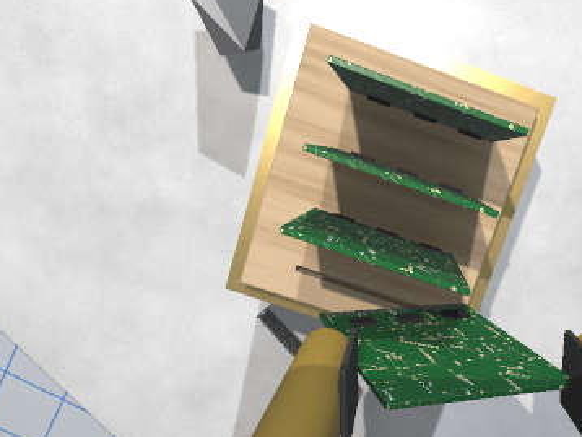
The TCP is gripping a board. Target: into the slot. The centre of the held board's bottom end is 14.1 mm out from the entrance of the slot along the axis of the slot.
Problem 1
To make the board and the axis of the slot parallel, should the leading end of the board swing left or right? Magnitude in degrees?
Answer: 18° right

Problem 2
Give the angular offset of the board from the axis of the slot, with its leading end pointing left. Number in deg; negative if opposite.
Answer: 18

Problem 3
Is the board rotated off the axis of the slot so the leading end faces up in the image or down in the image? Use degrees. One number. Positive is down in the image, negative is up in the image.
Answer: -5

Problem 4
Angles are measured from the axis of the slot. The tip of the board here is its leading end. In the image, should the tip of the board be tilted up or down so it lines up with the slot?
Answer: down

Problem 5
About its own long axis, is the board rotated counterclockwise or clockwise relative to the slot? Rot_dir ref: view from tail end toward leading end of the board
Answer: Counterclockwise

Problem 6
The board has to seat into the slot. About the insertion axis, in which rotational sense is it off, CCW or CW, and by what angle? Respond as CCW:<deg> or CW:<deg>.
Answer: CCW:18

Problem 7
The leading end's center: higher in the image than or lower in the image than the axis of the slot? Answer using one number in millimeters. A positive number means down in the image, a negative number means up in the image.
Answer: 3.5

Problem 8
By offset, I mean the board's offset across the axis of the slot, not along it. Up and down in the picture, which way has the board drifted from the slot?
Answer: Down
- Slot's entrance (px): [365, 290]
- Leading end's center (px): [393, 310]
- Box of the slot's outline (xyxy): [295, 265, 434, 315]
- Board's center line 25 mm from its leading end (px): [420, 335]
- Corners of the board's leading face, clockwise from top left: [320, 312], [462, 302], [461, 307], [320, 318]
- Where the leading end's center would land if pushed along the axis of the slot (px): [394, 301]
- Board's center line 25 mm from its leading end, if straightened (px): [392, 329]
